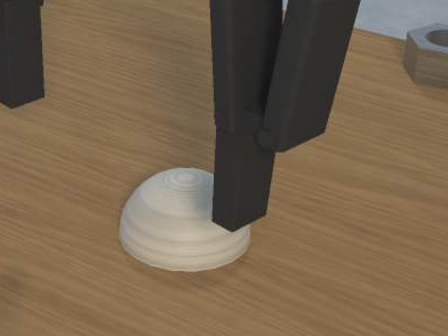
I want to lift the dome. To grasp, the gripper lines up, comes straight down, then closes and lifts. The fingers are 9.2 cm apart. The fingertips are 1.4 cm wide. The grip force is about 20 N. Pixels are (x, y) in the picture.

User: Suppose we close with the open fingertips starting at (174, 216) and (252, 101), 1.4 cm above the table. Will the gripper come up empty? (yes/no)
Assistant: yes
